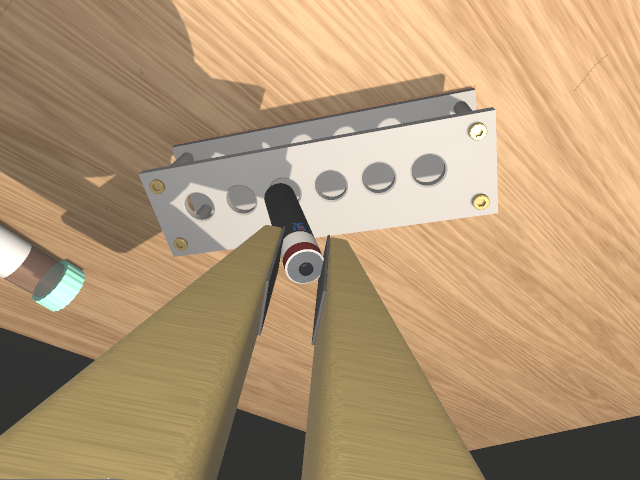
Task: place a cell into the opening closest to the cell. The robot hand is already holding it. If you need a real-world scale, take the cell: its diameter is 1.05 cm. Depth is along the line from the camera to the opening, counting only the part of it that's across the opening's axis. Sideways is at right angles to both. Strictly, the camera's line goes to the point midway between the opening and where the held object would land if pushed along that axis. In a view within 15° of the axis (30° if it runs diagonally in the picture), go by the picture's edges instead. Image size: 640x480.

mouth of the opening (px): [284, 193]
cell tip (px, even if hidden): [279, 197]
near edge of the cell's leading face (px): [284, 183]
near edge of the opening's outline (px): [290, 180]
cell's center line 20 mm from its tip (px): [289, 224]
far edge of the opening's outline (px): [279, 206]
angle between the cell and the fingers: 17 deg
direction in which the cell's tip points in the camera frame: [-0.21, -0.49, 0.85]

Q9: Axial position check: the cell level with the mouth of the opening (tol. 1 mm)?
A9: no
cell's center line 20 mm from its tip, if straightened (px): [267, 224]
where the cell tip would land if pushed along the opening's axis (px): [282, 190]

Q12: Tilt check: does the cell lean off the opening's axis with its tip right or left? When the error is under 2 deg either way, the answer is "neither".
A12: left

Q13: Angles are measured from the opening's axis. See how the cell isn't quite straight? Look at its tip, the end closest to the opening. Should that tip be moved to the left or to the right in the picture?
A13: Right

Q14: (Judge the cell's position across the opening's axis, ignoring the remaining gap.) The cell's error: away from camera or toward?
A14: Toward the camera.

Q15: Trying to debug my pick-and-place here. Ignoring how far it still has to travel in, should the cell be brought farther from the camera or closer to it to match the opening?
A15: Farther
